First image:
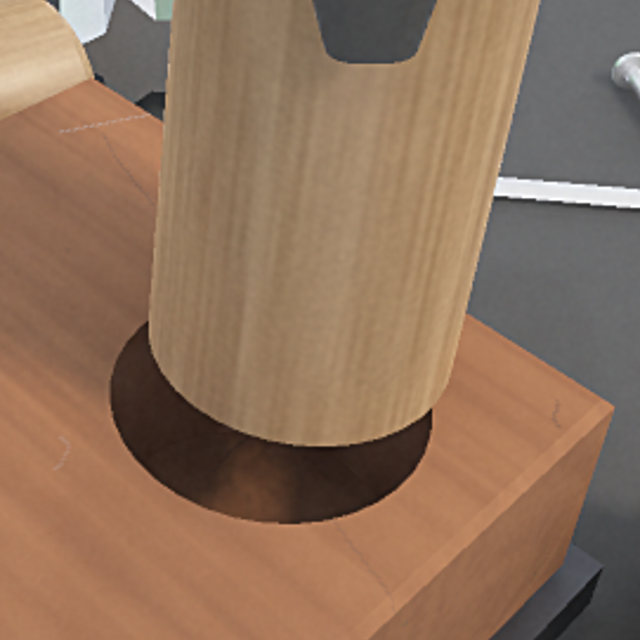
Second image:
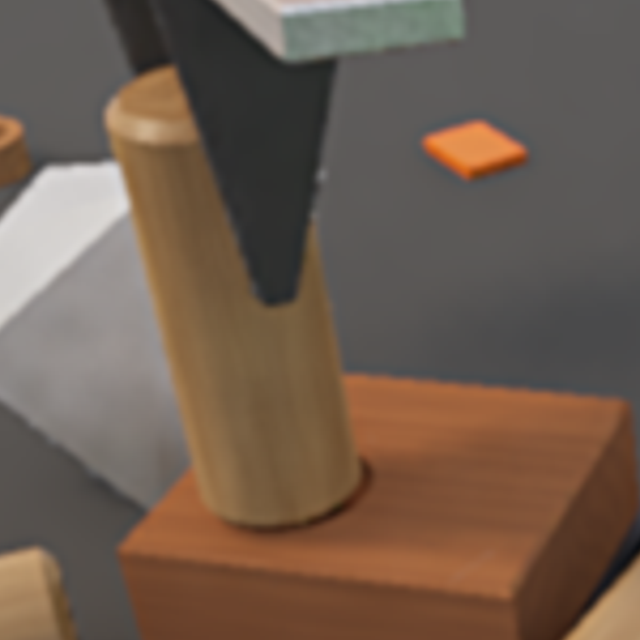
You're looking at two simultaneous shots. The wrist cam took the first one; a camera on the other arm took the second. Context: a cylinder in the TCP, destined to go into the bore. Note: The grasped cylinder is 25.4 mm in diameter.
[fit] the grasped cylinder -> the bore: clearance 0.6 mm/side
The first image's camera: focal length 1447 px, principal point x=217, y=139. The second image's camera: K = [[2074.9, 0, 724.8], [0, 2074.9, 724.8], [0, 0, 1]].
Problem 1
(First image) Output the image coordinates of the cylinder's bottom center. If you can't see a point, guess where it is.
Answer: x=297, y=351

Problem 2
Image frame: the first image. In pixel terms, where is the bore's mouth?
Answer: x=271, y=395

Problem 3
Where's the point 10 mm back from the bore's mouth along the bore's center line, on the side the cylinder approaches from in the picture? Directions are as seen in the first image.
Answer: x=283, y=304

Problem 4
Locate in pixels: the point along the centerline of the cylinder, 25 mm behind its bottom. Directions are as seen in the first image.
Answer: x=336, y=101

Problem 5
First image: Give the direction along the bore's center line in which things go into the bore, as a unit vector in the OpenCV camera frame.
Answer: [-0.08, 0.81, 0.58]

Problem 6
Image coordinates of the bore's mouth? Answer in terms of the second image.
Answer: x=291, y=486

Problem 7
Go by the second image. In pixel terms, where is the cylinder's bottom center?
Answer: x=283, y=490

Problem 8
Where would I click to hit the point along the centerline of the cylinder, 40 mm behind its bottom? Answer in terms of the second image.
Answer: x=232, y=260

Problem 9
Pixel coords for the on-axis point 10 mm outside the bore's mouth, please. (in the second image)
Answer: x=279, y=431

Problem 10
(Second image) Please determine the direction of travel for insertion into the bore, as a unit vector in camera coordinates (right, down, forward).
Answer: [0.05, 0.78, 0.62]

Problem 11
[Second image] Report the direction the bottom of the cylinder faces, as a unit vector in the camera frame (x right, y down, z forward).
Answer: [0.05, 0.77, 0.63]

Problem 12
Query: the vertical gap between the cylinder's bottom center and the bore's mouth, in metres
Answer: 0.002 m

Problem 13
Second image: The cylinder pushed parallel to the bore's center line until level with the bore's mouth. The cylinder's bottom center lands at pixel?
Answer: x=285, y=499

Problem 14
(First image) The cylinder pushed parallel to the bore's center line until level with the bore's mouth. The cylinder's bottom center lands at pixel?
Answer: x=295, y=366

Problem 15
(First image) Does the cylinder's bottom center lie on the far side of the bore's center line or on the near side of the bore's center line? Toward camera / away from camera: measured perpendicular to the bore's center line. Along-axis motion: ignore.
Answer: Far side

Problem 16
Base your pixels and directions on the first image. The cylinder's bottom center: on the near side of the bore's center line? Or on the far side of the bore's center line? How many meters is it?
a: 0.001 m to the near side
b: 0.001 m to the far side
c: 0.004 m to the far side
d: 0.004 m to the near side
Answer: c

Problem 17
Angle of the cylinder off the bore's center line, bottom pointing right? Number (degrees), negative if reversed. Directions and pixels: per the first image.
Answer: 0
